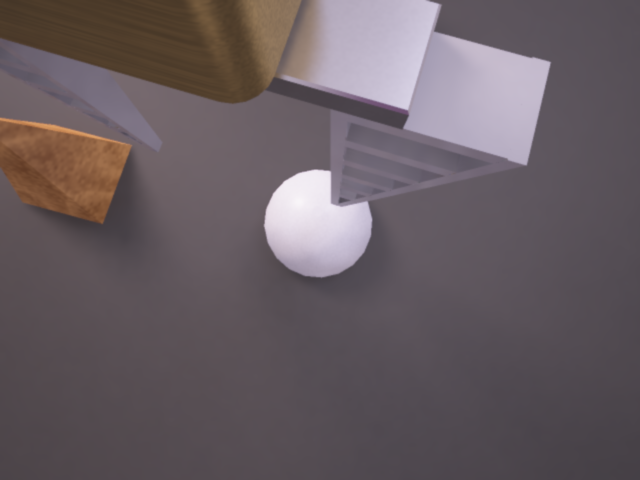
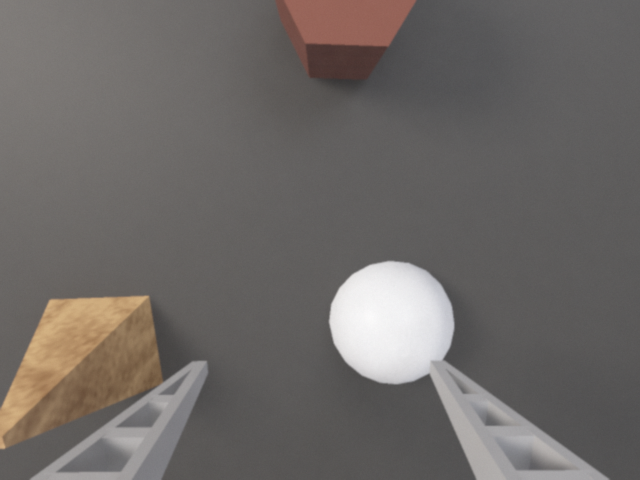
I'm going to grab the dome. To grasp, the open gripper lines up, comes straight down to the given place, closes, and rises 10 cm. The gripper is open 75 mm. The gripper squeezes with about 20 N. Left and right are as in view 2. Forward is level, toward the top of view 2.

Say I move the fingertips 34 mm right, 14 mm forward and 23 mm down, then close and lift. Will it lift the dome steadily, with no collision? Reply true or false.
false
